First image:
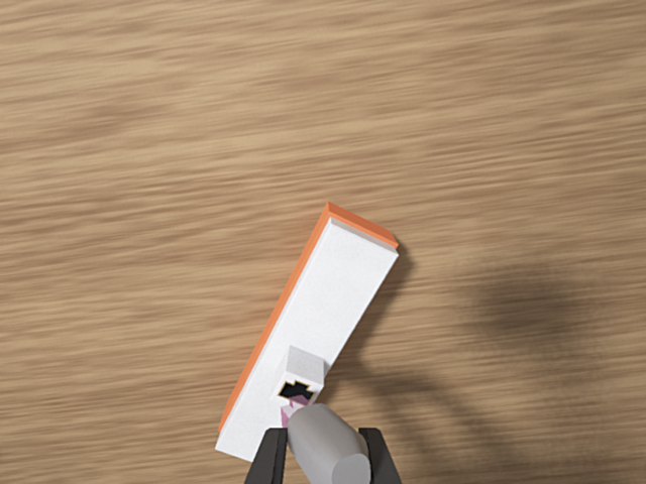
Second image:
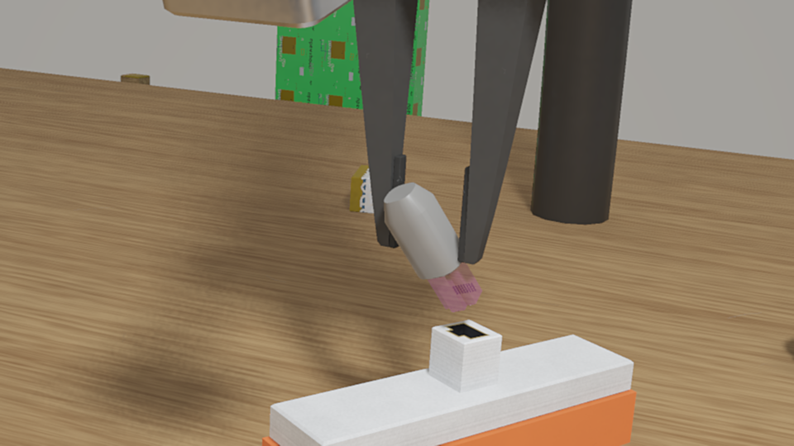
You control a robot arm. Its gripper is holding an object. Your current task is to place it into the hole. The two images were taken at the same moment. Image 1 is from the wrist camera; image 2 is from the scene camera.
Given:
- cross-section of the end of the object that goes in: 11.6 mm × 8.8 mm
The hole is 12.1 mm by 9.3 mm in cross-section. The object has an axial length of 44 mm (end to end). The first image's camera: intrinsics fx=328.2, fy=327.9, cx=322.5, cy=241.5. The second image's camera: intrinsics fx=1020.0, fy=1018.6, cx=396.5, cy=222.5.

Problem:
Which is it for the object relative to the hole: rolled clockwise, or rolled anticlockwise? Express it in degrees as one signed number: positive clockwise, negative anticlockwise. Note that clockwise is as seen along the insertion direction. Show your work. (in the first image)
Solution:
Across its tip, its midline runs from (280,416) to (311,408)
Matched to the hole, that would run from (281,408) to (310,415)
So it's rolled about 26° anticlockwise
=> -26
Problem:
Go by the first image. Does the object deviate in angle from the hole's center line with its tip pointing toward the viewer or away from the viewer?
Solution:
away
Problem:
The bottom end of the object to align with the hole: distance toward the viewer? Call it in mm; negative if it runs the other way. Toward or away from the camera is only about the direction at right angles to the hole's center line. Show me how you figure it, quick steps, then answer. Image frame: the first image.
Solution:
The first image: tip at (296,412), hole at (296,393)
The second image: tip at (464,300), hole at (467,330)
Let g be the gap along the axis, d the offset away from the first image's camera, and s the offset to the right in the first image
s ≈ 0.7 mm
In the first image it looks 5.9 mm out along the axis: 0.7 g + 0.72 d = 5.9
In the second image it looks 9.6 mm out along the axis: 0.94 g + 0.31 d + 0.16 s = 9.6
Solving: g = 10.9 mm, d = -2.4 mm
=> -2.4
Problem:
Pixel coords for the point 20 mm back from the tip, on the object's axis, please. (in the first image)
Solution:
(316,435)
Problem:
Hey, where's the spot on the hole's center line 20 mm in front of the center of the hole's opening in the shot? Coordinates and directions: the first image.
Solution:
(291,439)
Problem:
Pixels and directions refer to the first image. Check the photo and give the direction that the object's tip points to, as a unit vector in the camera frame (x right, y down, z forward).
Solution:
[-0.38, 0.12, 0.92]
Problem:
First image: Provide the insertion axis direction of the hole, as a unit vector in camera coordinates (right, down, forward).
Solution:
[0.00, -0.33, 0.94]
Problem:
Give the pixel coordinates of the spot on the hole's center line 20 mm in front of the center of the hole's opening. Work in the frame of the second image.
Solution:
(471,272)
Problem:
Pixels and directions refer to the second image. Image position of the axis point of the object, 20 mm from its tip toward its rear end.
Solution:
(435,252)
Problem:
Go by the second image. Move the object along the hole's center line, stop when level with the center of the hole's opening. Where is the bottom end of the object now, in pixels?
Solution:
(461,332)
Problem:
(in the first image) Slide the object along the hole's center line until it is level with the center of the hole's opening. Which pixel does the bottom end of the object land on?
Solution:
(298,389)
